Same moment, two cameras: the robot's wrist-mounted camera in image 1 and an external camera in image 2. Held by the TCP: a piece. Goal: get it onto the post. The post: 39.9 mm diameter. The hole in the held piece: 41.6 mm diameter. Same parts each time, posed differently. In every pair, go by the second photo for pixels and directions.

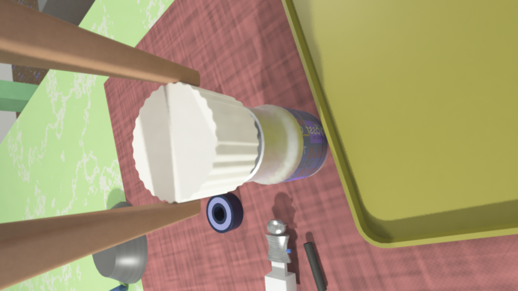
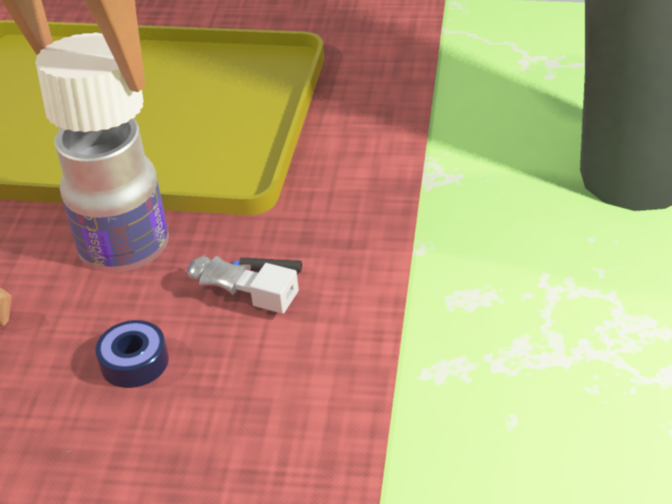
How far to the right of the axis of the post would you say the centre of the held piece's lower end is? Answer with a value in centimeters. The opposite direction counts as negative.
0.22
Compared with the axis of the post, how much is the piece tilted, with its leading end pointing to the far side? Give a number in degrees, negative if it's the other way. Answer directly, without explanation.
-5
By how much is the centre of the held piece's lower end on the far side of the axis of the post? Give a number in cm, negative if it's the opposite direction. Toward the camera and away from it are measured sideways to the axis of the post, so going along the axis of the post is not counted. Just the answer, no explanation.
0.22
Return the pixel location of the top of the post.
(96, 133)
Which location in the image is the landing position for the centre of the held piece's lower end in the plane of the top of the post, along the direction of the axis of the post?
(100, 130)

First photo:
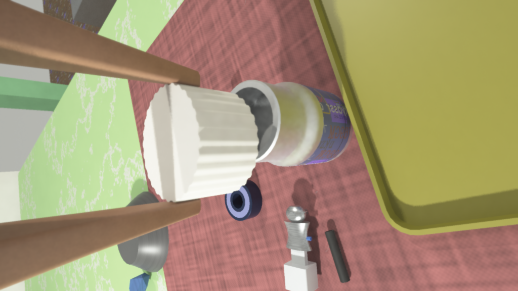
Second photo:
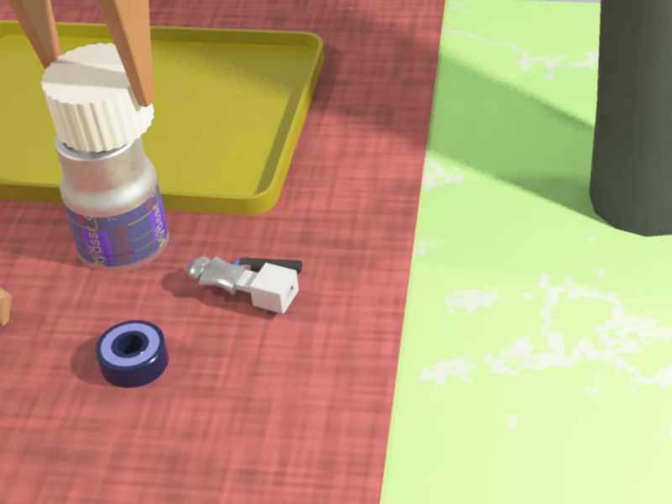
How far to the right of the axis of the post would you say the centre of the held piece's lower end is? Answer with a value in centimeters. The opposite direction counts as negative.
0.55
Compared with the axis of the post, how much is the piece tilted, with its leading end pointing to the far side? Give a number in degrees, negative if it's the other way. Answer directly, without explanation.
2
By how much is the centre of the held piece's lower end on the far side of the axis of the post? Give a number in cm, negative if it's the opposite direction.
-0.89
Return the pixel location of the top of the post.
(96, 133)
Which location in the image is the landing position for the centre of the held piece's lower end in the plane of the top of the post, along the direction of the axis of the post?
(110, 141)
